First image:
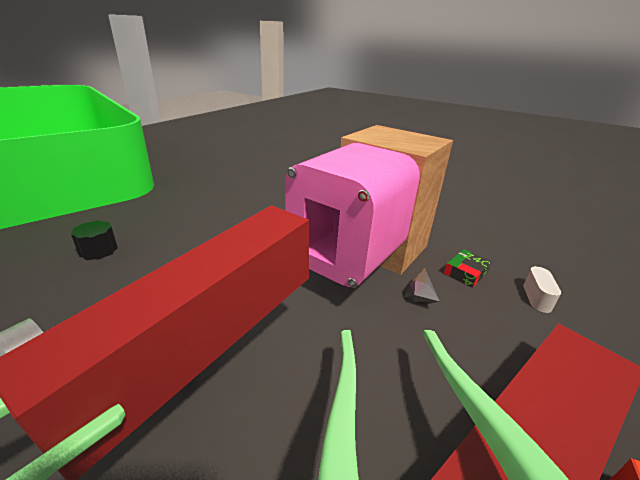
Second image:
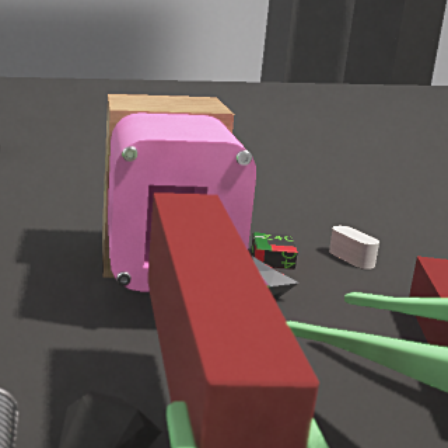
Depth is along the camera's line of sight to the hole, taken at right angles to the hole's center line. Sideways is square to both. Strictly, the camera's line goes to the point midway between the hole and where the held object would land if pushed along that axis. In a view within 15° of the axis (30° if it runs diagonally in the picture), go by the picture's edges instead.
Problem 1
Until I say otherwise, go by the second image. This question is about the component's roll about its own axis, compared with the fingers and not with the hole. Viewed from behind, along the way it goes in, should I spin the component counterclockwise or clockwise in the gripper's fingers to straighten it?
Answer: counterclockwise

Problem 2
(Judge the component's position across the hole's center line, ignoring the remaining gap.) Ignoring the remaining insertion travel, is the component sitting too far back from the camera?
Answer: No.

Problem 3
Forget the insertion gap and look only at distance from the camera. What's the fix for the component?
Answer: Move it away from the camera.

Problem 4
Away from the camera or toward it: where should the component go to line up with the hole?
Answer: Away from it

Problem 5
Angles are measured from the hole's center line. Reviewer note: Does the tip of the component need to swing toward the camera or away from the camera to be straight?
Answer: The tip needs to swing 3° away from the camera.

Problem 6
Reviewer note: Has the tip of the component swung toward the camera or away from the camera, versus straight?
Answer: The tip has swung 3° toward the camera.
